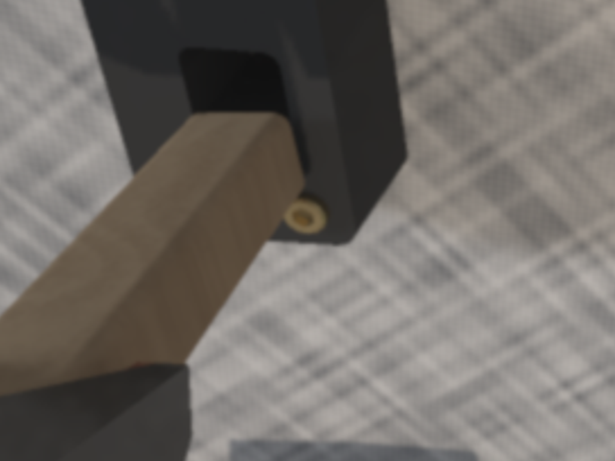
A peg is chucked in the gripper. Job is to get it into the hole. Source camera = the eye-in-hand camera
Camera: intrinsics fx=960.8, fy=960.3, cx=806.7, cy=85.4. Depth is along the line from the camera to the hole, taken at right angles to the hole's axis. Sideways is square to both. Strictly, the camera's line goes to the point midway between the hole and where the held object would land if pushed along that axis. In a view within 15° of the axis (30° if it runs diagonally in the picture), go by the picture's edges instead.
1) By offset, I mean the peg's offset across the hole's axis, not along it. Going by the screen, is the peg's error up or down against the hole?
The error is down on the screen.
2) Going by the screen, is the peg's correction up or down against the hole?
The correction is up on the screen.
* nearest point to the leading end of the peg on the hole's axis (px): (222, 106)
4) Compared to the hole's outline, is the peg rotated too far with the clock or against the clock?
against
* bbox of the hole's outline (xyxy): [174, 45, 294, 139]
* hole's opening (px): (236, 93)
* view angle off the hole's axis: 41°
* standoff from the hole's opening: 3.0 mm
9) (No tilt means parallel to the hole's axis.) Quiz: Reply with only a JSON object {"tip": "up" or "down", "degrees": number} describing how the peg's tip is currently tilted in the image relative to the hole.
{"tip": "up", "degrees": 3}
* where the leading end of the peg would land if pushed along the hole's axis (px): (260, 141)
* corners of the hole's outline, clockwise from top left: (174, 45), (277, 53), (294, 139), (196, 132)
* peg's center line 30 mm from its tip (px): (106, 329)
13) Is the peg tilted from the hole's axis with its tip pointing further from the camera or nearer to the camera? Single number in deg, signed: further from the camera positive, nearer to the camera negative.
3
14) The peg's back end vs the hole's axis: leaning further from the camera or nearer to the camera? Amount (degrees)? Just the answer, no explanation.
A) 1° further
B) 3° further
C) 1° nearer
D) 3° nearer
D
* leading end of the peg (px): (247, 154)
